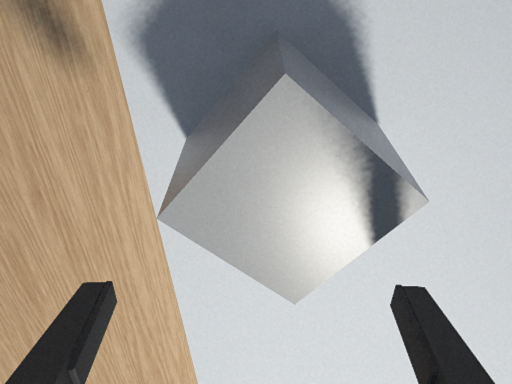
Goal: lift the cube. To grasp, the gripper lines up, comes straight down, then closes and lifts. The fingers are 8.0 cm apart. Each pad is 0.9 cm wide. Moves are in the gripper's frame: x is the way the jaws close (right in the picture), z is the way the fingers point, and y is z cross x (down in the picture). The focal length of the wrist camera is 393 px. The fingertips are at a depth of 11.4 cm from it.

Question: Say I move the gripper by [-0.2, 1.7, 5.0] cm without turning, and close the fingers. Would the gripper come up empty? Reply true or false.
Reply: true

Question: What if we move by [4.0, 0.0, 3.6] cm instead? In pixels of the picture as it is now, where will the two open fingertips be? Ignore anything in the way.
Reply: [253, 219] and [472, 222]

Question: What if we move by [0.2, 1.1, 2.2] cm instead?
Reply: [146, 265] and [373, 268]
